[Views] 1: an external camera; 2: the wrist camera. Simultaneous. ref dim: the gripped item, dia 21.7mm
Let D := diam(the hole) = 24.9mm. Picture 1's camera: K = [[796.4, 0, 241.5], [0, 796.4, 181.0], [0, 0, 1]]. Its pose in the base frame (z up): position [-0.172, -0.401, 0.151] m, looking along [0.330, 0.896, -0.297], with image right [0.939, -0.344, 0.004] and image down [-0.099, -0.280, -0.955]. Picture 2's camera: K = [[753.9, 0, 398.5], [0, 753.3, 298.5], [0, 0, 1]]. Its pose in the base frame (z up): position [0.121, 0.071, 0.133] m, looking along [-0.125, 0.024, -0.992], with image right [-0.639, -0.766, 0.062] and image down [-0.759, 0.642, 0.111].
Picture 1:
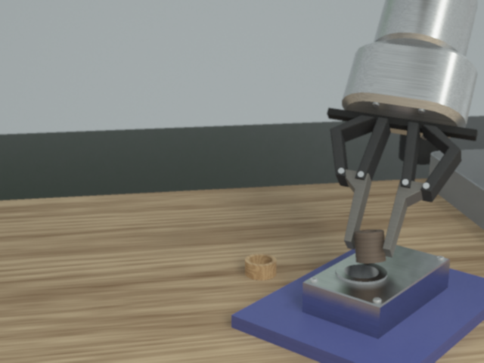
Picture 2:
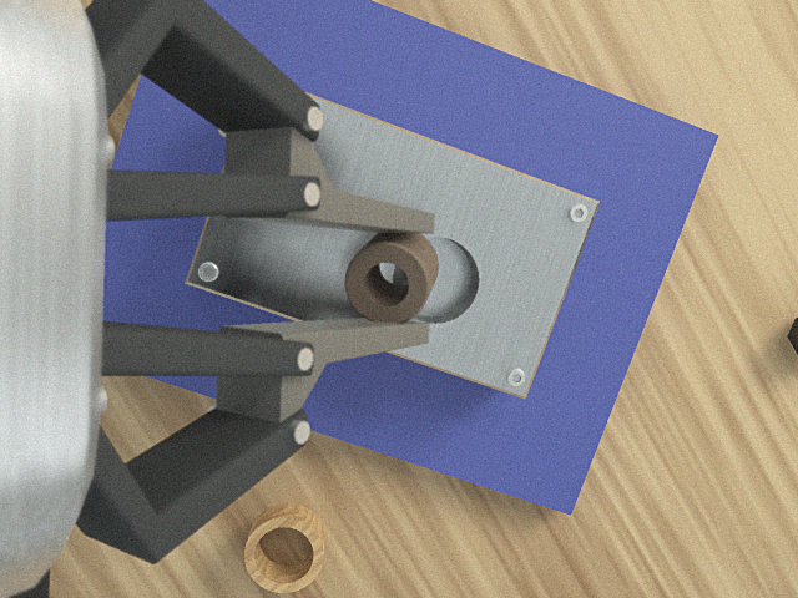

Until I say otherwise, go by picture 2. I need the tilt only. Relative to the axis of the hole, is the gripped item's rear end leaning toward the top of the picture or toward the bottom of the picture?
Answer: down

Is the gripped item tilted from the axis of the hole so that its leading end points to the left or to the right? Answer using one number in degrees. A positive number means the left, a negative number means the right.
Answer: -12

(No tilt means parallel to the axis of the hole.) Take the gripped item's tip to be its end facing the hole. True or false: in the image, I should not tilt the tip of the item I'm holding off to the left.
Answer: False

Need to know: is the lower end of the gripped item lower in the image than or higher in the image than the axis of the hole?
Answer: higher

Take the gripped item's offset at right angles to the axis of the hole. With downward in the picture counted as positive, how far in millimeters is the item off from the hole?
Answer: -4.6 mm
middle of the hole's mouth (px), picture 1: (361, 271)
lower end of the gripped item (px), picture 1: (370, 261)
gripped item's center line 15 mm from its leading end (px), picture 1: (369, 240)
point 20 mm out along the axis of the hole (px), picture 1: (362, 245)
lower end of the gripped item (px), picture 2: (400, 265)
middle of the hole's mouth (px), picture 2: (436, 280)
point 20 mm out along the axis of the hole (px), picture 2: (444, 287)
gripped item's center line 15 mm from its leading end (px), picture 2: (391, 278)
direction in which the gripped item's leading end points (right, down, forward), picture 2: [0.16, -0.26, 0.95]
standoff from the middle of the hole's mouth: 4.5 mm
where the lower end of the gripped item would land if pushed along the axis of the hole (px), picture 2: (399, 264)
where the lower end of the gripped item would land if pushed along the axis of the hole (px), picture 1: (370, 266)

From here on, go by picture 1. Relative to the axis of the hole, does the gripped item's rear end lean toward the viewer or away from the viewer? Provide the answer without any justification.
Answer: away

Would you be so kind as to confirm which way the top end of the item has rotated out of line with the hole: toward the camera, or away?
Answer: Away
